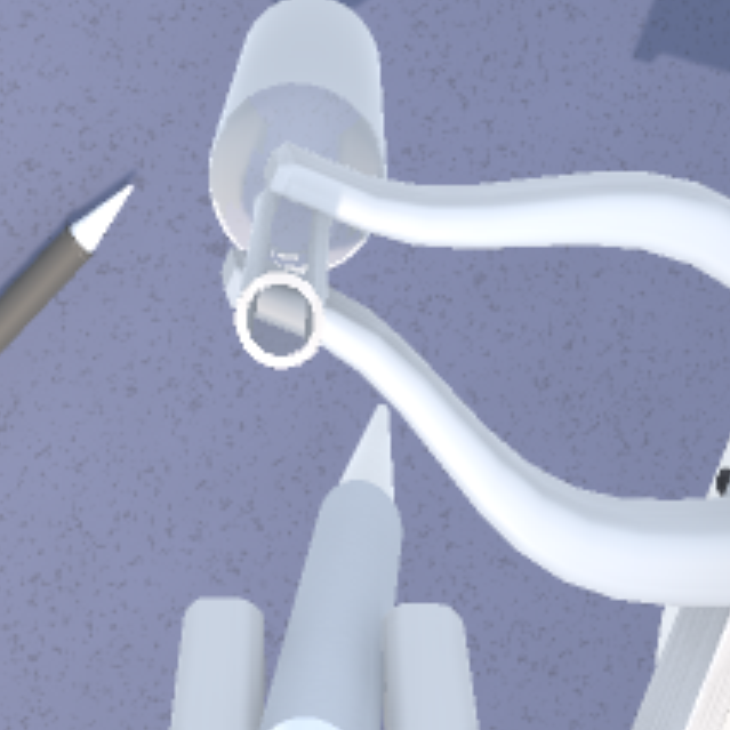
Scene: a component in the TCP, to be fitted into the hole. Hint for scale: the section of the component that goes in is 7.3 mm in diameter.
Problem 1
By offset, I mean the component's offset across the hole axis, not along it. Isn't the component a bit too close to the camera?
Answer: Yes
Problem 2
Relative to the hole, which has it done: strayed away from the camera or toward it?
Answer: toward
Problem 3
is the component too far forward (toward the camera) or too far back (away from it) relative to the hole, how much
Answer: too far forward, 1.5 mm
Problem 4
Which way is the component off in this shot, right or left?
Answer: It's off to the right.
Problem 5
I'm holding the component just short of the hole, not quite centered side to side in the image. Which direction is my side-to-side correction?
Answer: Leftward.
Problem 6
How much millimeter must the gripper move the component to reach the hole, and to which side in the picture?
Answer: 14.8 mm to the left
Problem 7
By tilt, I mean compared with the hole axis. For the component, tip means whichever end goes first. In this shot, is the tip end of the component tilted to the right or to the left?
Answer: It's tilted to the right.
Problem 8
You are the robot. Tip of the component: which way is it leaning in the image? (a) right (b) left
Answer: a
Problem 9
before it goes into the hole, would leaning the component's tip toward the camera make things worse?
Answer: no
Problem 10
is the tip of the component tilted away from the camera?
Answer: yes
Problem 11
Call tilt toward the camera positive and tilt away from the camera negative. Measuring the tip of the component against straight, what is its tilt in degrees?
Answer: -10°
